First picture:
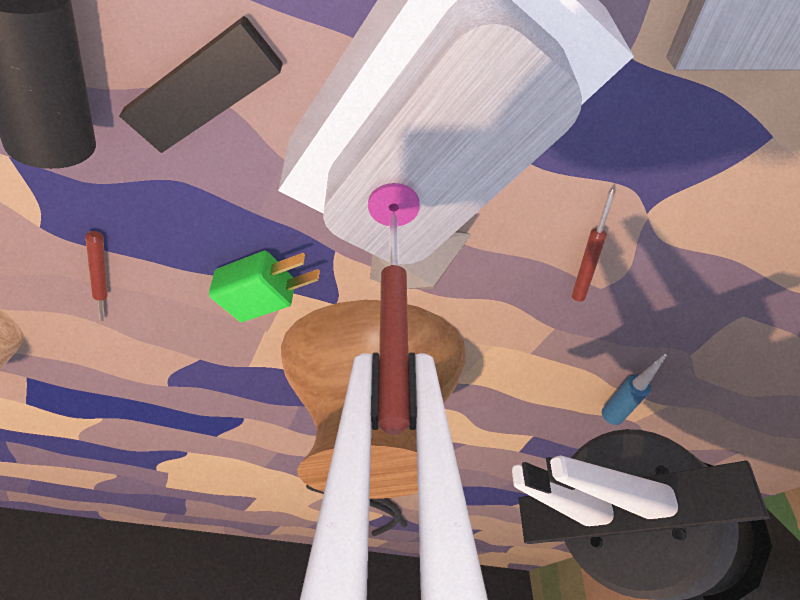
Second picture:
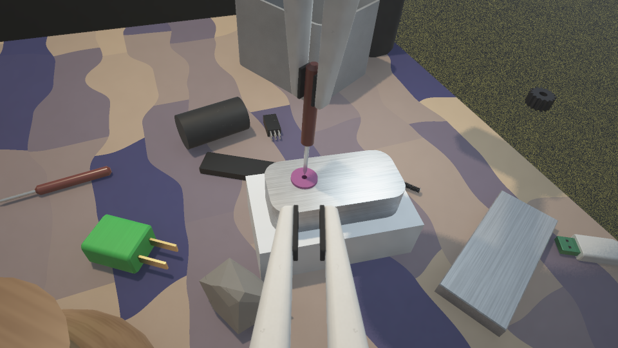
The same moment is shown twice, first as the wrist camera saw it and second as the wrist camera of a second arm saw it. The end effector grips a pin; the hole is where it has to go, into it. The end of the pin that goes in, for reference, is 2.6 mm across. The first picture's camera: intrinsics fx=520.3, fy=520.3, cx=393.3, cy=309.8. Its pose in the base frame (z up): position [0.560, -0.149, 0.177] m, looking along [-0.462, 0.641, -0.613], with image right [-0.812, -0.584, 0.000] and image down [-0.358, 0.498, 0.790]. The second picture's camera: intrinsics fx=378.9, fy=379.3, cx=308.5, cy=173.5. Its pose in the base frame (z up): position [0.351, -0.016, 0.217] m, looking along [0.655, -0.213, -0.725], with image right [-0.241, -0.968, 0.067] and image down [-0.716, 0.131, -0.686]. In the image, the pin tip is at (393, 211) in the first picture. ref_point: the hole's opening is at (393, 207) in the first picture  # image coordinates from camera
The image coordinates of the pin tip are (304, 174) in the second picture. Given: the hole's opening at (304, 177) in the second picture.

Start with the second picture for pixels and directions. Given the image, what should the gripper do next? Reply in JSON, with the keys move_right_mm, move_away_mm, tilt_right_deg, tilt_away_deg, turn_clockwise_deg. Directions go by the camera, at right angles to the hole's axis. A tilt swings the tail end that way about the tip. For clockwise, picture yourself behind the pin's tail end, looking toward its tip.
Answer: {"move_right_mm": 0.0, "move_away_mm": 0.0, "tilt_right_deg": 0, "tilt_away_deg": 0, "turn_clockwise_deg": 0}
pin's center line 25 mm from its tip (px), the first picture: (393, 272)
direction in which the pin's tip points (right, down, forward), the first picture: [0.00, -0.79, 0.61]
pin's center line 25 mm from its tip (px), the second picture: (307, 142)
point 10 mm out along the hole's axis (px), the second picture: (305, 165)
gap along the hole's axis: 2.1 mm
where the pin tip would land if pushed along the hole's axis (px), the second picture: (304, 177)
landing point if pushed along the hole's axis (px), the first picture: (393, 207)
